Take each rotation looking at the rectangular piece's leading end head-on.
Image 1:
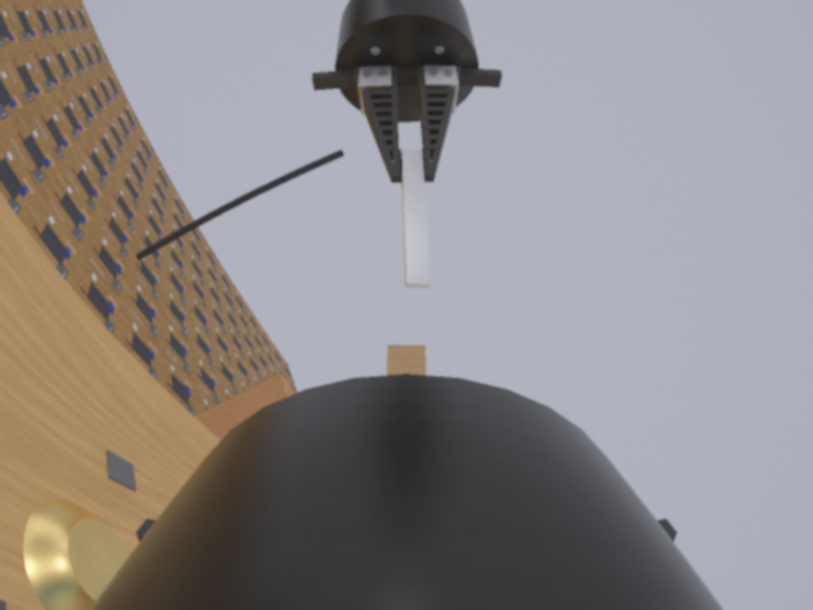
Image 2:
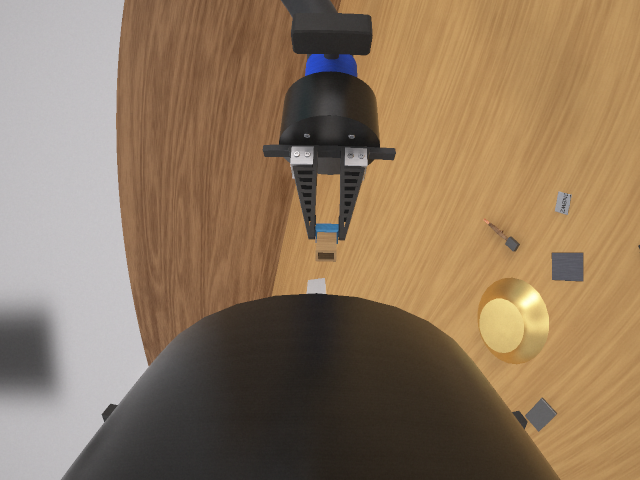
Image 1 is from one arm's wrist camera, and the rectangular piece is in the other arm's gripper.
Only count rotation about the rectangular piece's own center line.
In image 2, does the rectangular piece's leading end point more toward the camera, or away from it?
Away
